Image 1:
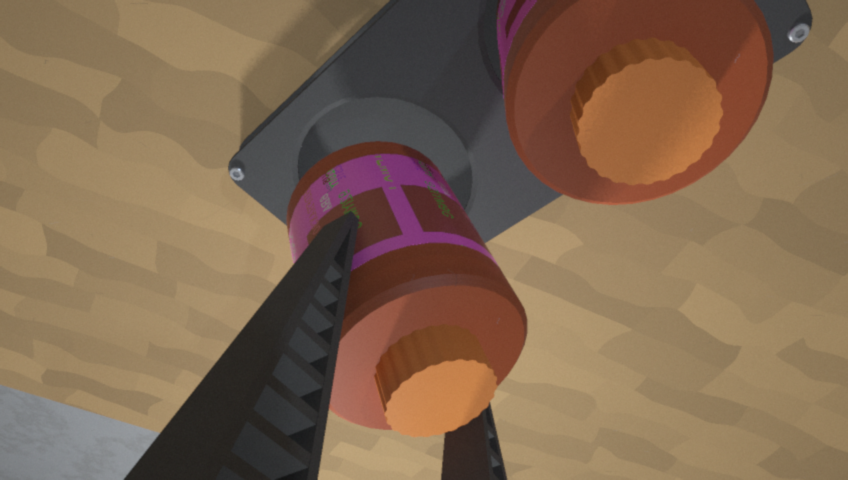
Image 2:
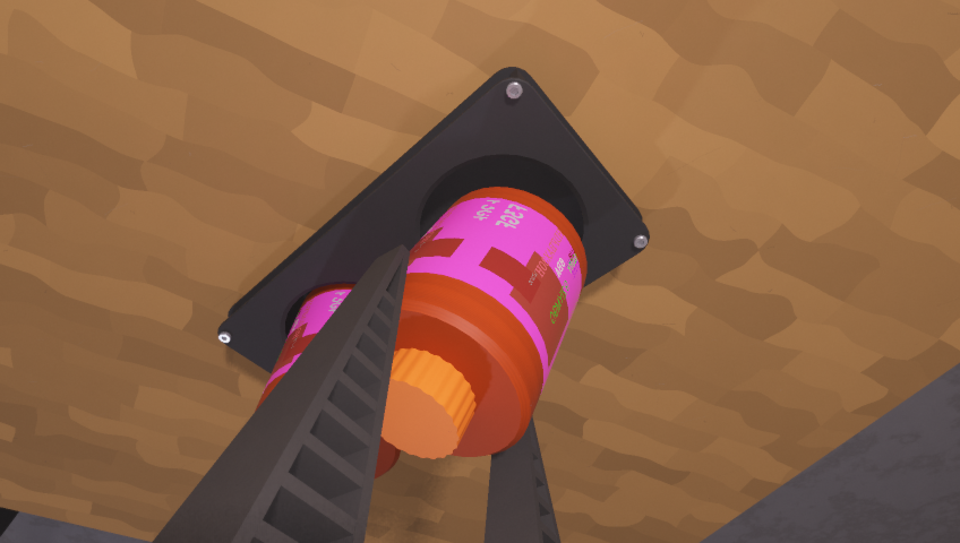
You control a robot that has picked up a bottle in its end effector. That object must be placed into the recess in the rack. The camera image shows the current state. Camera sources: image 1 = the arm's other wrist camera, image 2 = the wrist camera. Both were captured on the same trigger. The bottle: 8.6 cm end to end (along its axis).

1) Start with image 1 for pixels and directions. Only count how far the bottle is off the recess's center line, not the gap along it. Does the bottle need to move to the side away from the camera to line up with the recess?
No

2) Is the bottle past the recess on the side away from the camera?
Yes

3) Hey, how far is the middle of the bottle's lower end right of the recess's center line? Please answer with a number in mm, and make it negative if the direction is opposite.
-2.7

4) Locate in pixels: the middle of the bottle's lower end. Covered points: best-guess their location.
(369, 212)

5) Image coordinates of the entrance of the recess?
(384, 181)

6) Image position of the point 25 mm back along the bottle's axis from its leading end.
(385, 253)

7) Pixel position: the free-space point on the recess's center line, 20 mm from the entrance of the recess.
(377, 210)

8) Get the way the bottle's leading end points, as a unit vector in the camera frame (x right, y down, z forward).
[-0.29, -0.59, 0.75]

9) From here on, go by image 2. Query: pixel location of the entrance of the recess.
(501, 235)

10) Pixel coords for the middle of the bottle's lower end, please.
(511, 255)

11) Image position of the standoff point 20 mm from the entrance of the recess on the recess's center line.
(502, 262)

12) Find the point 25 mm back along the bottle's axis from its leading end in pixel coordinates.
(488, 292)

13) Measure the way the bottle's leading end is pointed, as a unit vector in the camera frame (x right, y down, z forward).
[0.38, -0.54, 0.76]

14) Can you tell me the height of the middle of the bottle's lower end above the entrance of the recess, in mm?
18.2

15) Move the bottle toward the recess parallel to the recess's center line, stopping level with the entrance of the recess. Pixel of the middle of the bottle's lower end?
(509, 230)

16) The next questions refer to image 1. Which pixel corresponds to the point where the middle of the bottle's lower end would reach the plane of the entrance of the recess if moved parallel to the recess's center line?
(376, 185)
